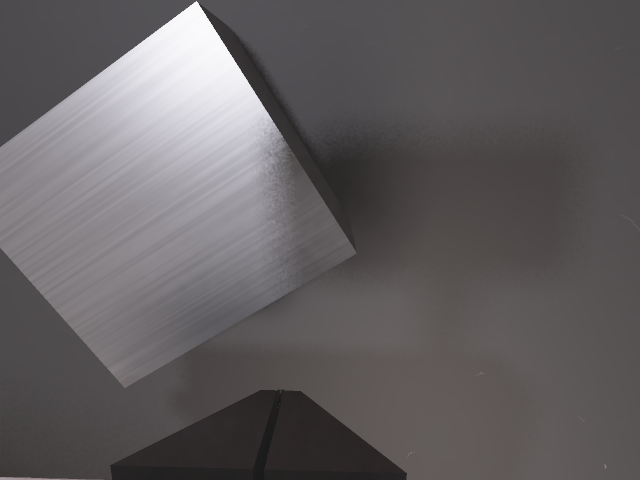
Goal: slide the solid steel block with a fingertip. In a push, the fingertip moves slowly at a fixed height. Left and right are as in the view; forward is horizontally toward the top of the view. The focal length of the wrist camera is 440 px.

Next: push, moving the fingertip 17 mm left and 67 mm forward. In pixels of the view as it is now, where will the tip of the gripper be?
[205, 169]

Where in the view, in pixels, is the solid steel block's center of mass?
[177, 205]

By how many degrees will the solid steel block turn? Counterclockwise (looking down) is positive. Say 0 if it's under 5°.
19

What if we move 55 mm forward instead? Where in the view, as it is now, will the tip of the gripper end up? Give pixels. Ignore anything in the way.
[275, 217]

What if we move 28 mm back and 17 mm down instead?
[287, 435]

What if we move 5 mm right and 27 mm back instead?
[299, 472]
